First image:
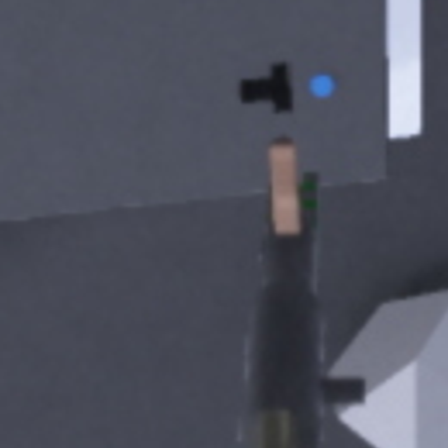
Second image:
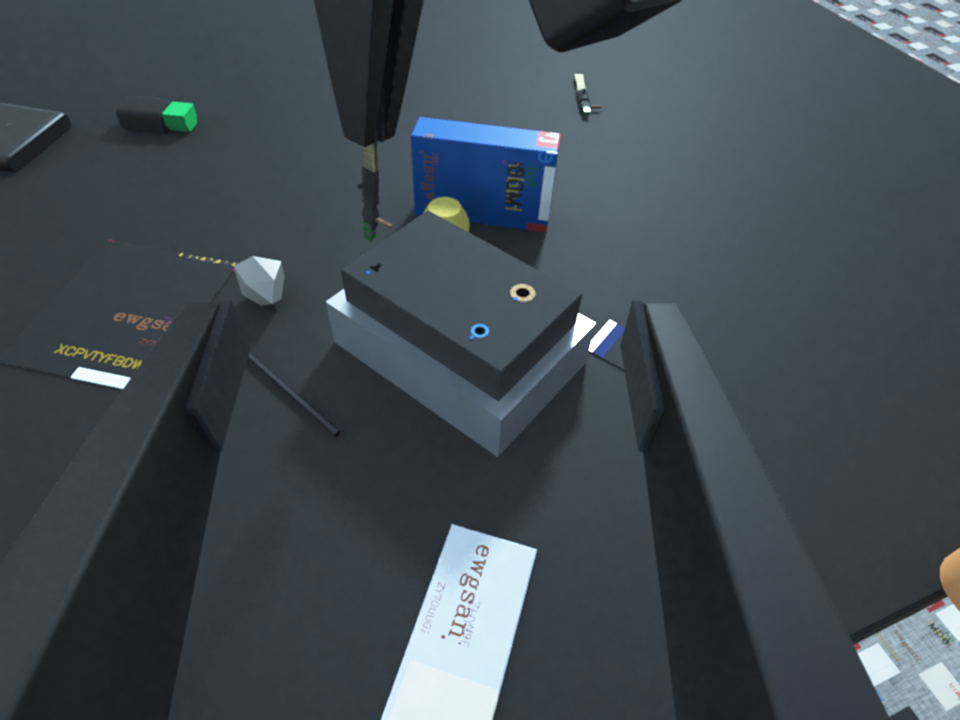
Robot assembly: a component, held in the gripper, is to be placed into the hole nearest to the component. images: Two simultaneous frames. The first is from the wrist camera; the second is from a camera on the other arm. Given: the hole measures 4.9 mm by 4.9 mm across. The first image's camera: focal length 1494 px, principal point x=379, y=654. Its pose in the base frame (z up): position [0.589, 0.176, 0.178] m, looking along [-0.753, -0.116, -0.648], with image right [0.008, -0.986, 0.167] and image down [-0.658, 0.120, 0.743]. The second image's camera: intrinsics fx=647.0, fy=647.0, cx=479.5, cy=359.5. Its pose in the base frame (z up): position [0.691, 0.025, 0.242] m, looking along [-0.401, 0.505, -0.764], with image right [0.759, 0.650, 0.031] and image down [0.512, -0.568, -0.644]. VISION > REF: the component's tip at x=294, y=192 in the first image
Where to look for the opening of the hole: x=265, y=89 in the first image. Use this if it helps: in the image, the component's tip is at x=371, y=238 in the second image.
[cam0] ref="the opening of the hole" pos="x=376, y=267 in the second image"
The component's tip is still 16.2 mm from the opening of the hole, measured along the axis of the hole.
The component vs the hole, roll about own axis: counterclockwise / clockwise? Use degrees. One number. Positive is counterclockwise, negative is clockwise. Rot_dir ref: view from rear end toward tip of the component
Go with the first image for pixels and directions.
-1

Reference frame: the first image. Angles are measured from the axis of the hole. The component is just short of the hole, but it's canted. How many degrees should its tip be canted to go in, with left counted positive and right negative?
+10°

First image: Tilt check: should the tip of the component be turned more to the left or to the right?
left

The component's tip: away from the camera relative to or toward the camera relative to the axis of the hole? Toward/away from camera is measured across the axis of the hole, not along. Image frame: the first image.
away

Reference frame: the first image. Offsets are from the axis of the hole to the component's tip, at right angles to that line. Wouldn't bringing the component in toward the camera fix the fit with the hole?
Yes

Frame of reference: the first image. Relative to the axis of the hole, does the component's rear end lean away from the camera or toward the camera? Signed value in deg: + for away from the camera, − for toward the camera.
1

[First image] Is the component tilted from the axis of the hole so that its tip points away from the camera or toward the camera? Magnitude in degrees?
toward, 1 deg
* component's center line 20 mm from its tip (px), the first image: x=285, y=344
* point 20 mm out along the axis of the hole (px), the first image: x=293, y=207
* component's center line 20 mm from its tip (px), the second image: x=370, y=194
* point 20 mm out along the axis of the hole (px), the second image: x=372, y=231
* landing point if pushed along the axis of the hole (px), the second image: x=374, y=266
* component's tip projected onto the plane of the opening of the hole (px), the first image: x=271, y=98

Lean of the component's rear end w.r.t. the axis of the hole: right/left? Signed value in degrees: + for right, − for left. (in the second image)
5

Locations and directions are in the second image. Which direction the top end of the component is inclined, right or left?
It is inclined to the right.
